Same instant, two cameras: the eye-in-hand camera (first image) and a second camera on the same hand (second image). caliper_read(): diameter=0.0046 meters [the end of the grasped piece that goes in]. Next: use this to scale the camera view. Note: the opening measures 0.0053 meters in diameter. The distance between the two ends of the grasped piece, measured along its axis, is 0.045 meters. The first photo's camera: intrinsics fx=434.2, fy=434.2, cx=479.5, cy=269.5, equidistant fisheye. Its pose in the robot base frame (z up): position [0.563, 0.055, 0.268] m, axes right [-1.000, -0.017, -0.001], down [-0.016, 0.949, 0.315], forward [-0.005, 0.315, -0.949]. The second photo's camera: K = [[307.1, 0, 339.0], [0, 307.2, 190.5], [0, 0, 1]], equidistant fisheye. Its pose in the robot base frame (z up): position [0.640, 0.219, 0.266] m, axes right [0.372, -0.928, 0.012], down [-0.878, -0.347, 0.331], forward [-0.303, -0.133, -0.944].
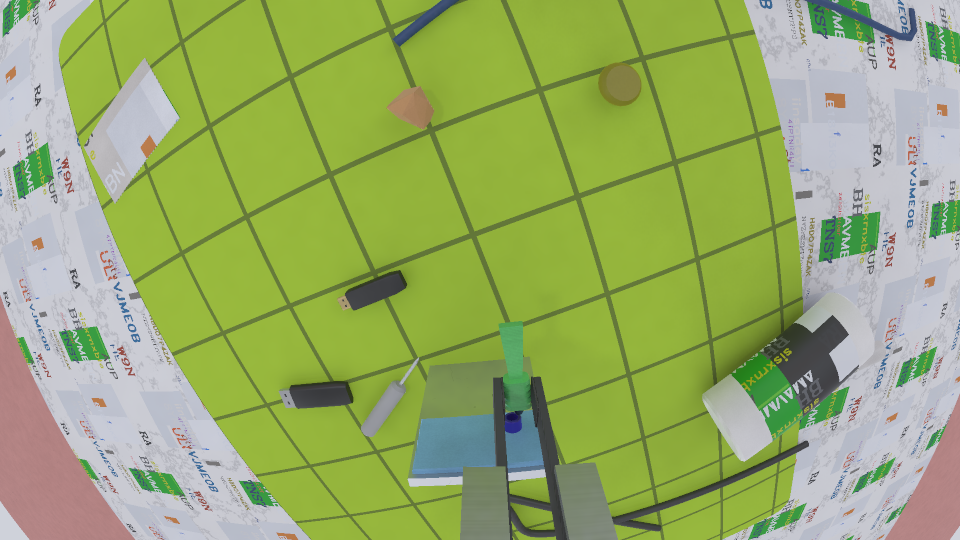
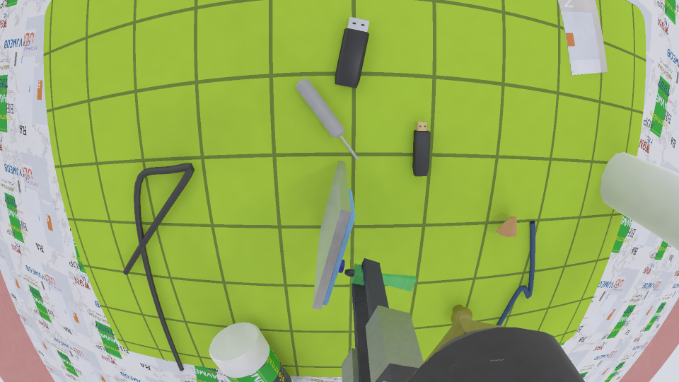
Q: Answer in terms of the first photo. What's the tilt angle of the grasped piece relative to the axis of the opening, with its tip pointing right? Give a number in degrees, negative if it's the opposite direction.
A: 0.6
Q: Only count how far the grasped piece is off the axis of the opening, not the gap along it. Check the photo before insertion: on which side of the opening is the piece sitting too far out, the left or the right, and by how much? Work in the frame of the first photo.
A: The right, 3 mm
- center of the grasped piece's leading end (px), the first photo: [519, 413]
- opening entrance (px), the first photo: [512, 417]
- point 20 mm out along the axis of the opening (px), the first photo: [508, 380]
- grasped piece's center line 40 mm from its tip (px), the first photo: [511, 335]
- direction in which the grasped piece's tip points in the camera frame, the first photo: [0.12, 0.94, 0.31]
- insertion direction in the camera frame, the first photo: [0.11, 0.94, 0.31]
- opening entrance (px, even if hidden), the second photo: [343, 266]
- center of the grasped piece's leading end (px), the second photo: [345, 271]
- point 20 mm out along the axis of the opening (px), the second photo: [374, 272]
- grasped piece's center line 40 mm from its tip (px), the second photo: [406, 282]
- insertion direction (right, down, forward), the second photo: [-0.97, -0.24, -0.09]
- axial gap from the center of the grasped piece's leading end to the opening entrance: 2 mm
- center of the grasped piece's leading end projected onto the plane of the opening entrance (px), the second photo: [341, 271]
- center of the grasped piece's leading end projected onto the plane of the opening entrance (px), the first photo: [519, 416]
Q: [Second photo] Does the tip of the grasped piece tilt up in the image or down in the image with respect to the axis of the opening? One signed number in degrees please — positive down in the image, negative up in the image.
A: 0.5
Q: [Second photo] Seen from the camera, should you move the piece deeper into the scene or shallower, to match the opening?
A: Shallower
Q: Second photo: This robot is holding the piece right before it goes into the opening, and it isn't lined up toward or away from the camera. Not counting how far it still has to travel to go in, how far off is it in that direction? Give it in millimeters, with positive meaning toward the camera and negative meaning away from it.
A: -2 mm
